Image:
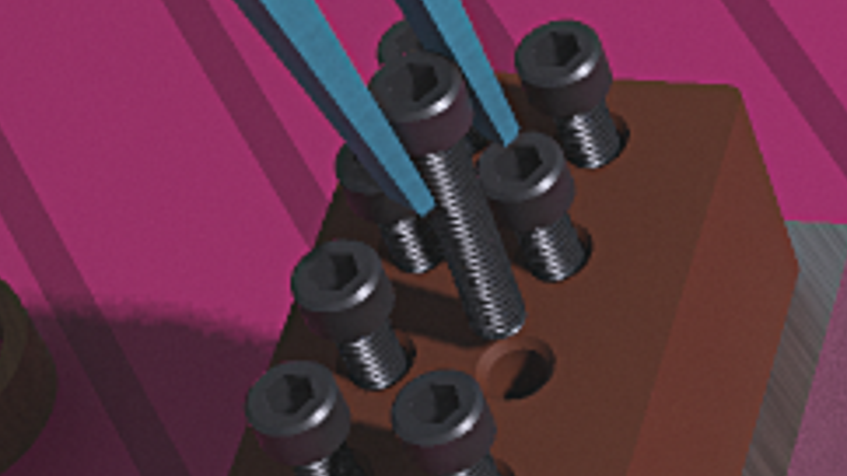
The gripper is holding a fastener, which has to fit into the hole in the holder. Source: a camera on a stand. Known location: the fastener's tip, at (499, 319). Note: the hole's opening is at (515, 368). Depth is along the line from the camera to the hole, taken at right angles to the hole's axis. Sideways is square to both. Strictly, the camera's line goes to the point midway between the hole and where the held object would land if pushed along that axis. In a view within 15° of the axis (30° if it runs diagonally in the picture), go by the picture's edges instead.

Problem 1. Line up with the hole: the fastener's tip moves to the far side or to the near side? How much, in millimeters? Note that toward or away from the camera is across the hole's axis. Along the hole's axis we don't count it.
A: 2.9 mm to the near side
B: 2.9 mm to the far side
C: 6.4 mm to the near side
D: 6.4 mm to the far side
C

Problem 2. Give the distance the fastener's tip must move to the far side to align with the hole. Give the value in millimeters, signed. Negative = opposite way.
-6.4

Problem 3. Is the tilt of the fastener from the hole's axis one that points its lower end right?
No

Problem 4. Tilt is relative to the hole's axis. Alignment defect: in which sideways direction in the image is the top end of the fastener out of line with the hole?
Right

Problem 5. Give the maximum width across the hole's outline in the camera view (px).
63

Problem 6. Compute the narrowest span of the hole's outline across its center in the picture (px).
47

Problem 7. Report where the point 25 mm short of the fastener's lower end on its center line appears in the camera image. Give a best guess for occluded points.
(458, 207)

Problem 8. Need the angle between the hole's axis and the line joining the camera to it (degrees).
39

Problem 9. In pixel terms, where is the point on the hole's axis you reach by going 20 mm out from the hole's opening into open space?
(478, 284)

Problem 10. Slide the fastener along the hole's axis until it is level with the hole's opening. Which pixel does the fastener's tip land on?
(505, 334)
